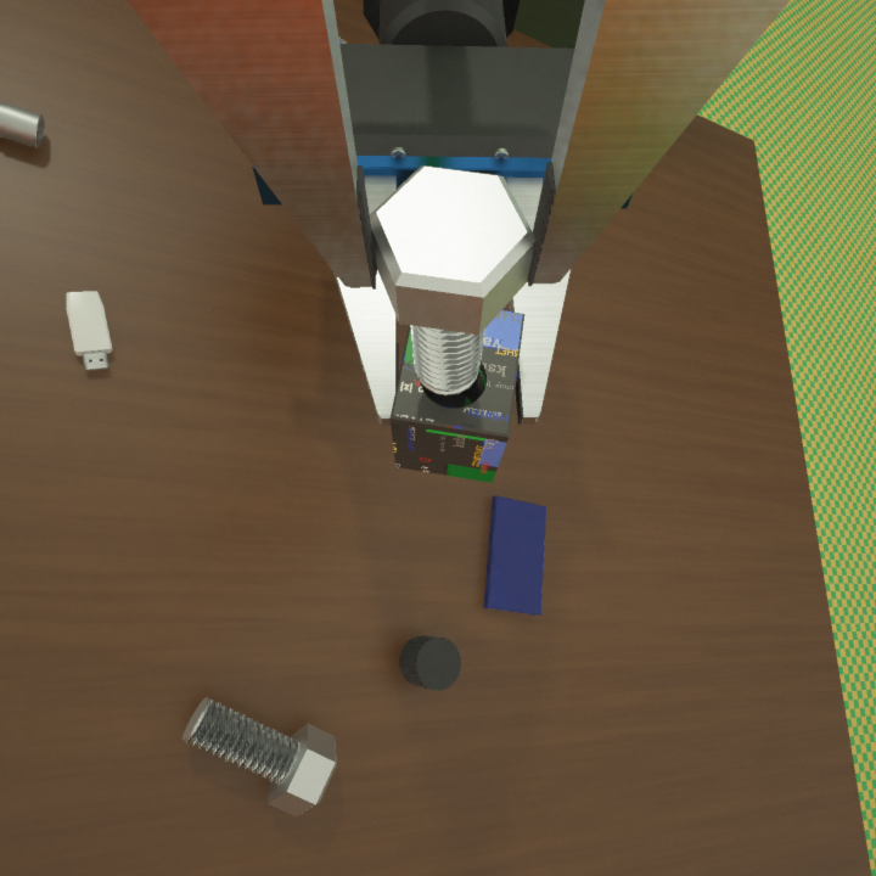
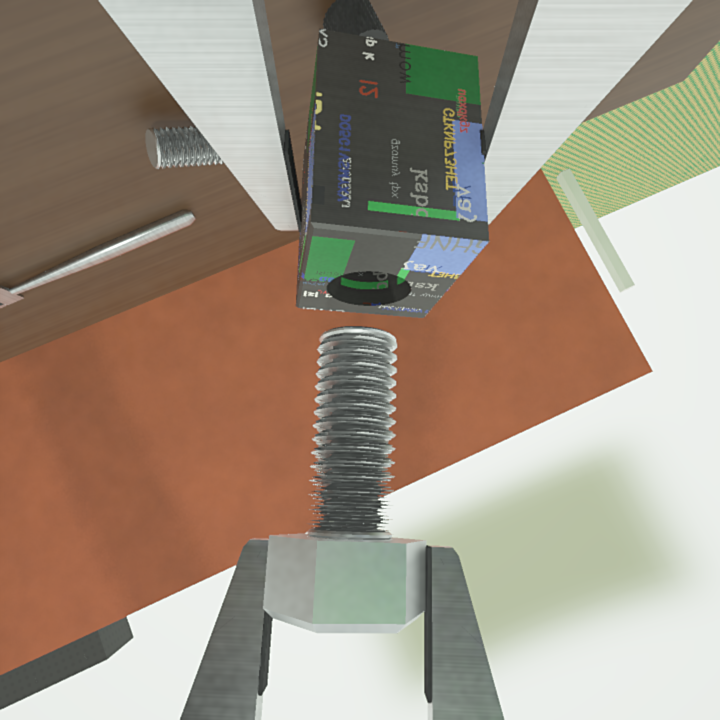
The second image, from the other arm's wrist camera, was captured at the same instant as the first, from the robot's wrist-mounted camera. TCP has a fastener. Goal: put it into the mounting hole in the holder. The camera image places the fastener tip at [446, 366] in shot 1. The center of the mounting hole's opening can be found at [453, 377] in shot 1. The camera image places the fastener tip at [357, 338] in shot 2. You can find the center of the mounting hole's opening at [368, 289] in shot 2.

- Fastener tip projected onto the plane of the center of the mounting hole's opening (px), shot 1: [445, 384]
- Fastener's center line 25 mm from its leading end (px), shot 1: [448, 309]
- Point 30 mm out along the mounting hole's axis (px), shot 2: [367, 438]
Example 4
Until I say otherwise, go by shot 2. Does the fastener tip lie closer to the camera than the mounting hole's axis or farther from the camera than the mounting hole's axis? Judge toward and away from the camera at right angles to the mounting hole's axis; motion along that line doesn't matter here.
Farther
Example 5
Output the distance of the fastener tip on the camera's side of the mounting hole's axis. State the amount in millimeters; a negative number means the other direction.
-1.9
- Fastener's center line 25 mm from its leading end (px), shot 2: [352, 464]
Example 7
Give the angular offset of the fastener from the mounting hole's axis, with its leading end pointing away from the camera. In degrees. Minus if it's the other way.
0
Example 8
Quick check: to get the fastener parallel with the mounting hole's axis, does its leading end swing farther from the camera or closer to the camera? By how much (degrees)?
0°
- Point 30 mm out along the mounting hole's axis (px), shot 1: [460, 314]
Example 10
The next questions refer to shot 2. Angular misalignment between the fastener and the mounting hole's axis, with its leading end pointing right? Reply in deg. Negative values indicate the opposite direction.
1
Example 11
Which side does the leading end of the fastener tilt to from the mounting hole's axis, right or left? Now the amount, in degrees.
1° right
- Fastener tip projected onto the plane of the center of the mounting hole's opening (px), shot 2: [358, 293]
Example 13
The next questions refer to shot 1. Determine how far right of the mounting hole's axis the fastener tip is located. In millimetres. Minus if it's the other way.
-1.9
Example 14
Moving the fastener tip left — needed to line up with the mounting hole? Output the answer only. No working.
No
